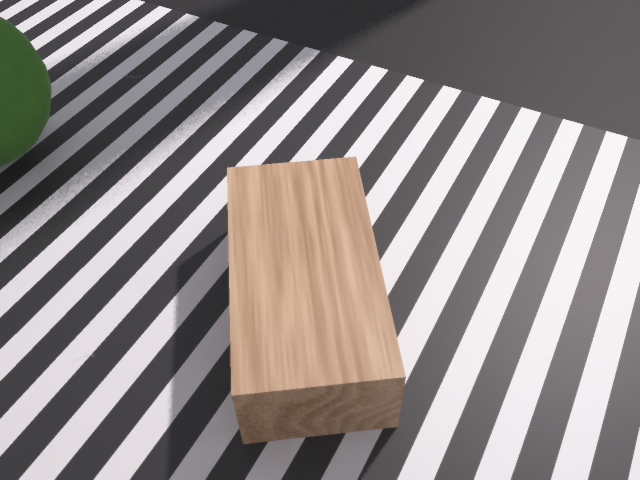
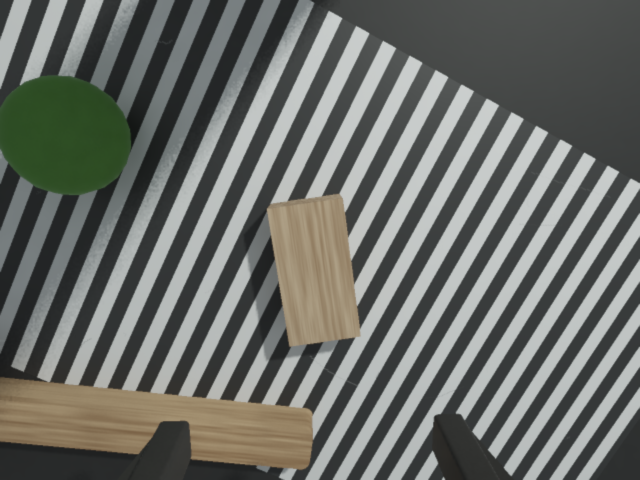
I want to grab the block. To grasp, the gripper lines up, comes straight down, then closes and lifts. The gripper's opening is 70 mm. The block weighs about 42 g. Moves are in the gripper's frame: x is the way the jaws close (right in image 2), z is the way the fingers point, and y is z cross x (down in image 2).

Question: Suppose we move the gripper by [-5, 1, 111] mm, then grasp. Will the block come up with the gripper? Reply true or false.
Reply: true
